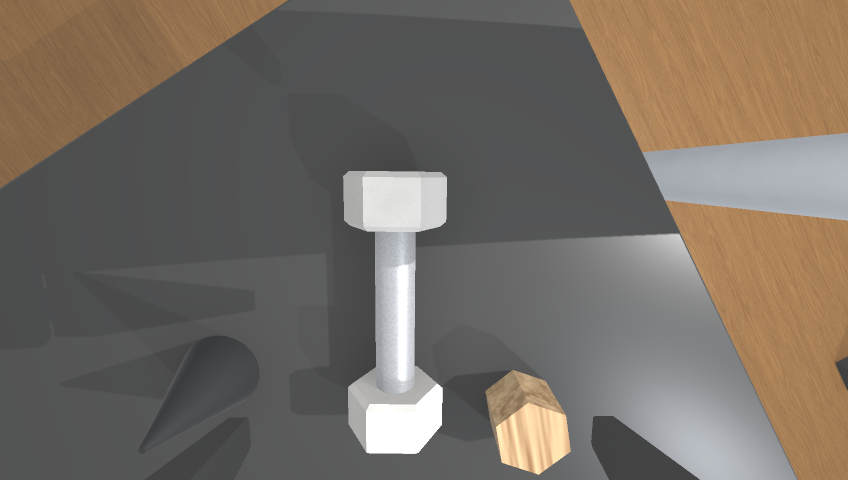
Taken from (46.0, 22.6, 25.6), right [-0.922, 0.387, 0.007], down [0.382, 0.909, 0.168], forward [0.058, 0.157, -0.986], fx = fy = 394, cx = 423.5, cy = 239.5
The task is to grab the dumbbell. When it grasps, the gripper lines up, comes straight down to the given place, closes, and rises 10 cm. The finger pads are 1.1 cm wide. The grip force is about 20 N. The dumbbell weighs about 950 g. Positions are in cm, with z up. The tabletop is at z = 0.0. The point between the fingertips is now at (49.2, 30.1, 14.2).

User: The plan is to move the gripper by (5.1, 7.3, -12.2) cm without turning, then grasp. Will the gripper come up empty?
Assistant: Yes
